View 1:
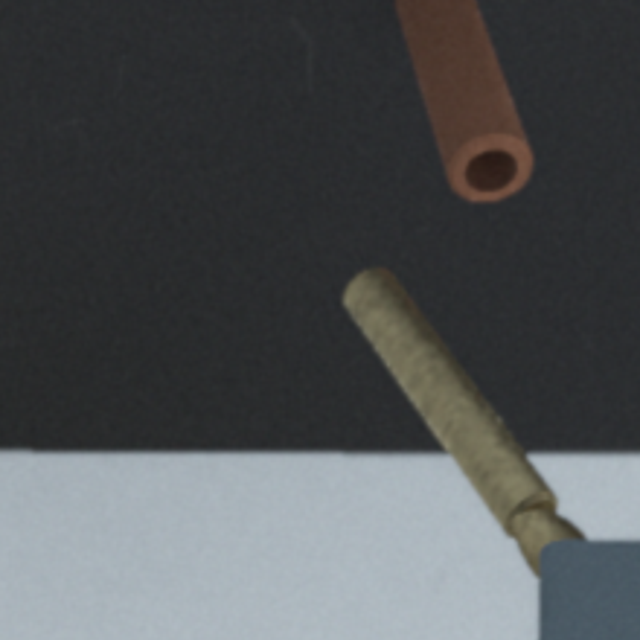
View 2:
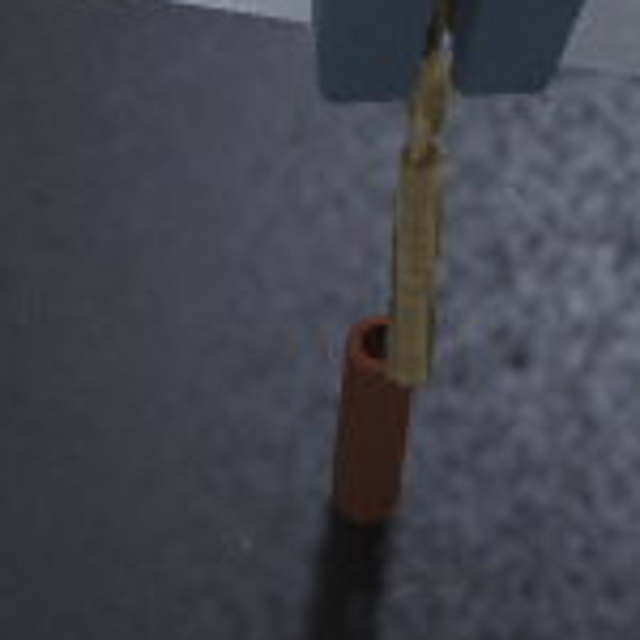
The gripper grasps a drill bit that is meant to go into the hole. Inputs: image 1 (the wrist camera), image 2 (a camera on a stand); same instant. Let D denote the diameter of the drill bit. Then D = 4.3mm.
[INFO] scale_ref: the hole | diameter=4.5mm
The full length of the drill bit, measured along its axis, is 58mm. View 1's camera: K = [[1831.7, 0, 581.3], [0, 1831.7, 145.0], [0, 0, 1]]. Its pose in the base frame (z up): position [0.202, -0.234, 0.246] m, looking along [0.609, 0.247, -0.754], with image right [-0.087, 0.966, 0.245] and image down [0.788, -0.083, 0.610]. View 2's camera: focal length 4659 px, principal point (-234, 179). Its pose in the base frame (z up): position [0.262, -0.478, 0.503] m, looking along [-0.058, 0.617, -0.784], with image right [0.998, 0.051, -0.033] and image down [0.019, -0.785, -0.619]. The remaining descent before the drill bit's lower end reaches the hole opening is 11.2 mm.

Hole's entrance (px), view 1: (491, 171)
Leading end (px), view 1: (367, 287)
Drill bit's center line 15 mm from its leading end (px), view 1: (458, 414)
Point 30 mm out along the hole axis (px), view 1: (580, 436)
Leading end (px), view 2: (407, 375)
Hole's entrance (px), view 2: (382, 342)
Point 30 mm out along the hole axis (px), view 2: (405, 152)
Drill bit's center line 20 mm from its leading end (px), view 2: (418, 203)
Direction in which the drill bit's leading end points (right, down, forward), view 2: [0.03, 0.82, 0.58]
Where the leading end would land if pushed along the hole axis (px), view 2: (398, 442)
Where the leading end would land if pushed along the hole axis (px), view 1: (345, 195)
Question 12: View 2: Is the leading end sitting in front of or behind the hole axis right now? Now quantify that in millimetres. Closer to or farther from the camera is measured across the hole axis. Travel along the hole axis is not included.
12 mm in front
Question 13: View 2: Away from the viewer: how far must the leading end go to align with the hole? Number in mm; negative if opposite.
12
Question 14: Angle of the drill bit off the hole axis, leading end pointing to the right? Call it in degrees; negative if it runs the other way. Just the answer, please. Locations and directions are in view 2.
3
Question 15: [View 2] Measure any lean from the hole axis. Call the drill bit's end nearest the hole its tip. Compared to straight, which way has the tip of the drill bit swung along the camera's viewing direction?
Toward the camera
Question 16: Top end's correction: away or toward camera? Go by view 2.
toward
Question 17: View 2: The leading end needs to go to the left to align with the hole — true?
Yes
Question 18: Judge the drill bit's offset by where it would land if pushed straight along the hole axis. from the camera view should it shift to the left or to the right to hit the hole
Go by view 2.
to the left
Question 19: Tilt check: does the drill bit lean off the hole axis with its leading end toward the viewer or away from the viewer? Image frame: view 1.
Toward
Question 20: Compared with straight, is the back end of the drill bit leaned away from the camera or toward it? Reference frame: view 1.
Away from the camera
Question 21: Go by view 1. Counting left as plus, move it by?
-12 mm
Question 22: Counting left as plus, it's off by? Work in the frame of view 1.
12 mm
